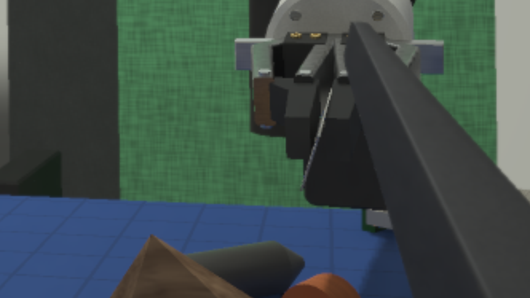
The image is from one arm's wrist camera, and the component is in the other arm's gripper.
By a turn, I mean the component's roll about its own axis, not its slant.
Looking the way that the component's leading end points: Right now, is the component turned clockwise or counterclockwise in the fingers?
Counterclockwise
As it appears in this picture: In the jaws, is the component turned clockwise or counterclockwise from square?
Clockwise
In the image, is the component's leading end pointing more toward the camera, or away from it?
Toward
